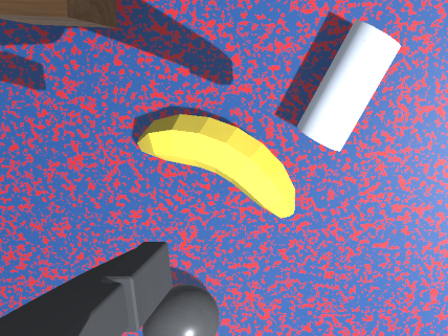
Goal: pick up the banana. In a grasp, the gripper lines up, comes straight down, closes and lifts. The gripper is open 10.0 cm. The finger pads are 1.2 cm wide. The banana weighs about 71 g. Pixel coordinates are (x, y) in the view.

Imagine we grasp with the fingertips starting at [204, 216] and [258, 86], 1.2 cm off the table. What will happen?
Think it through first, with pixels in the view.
Way in: clear.
The fingers overlap it by 1.9 cm from their tips.
Width at the pads: 3.6 cm
Once gripped, the pads press on it about 5° from head-on.
Weight: about 71 g
Center of mass: [223, 157], 0.6 cm horizontally from the middle of where it's gripped
The pads can hold that.
Answer: It's held firmly, and lifts cleanly.
